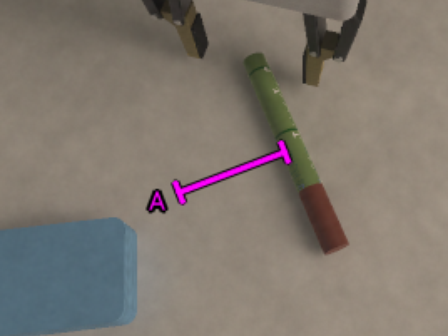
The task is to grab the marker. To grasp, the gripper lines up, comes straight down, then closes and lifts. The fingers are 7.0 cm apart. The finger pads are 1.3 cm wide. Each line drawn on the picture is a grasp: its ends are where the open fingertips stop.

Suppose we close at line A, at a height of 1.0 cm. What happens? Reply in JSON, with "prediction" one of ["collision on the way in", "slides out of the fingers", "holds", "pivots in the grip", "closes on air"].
{"prediction": "collision on the way in"}
